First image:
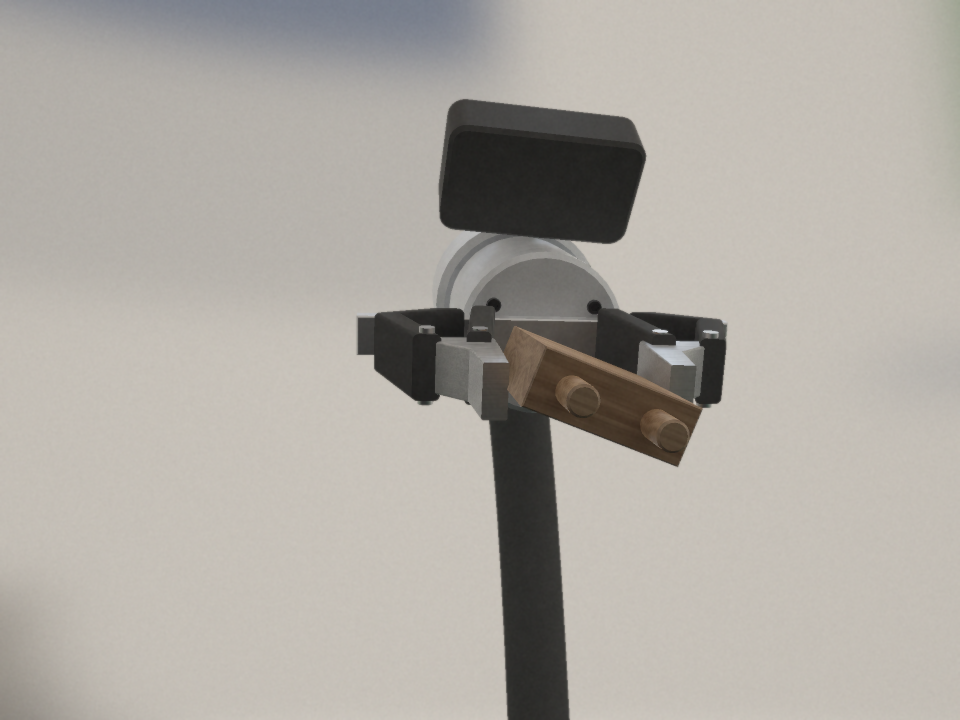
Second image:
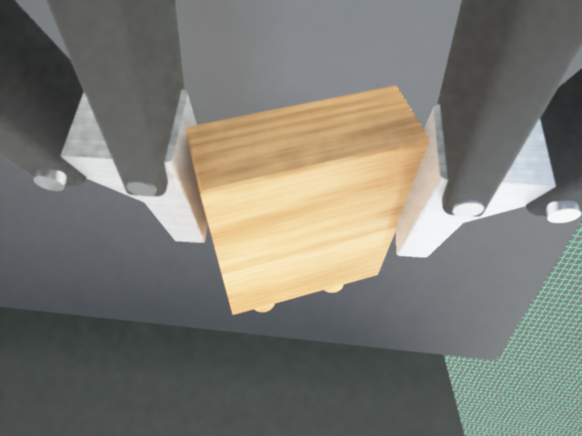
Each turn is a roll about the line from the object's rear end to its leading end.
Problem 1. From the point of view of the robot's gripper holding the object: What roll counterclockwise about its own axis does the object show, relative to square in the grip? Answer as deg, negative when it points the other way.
21
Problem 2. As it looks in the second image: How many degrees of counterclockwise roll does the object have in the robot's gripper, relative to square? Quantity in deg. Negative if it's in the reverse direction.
21
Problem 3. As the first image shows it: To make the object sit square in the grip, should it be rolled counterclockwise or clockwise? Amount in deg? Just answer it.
counterclockwise, 21 deg
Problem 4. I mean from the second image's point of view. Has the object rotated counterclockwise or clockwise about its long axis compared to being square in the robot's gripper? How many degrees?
counterclockwise, 21 deg
